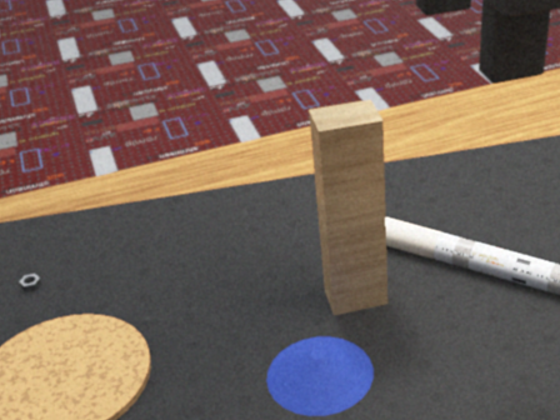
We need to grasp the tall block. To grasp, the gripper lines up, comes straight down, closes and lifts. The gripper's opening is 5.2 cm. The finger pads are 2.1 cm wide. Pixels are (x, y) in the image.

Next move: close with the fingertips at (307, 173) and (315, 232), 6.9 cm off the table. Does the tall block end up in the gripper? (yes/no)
yes
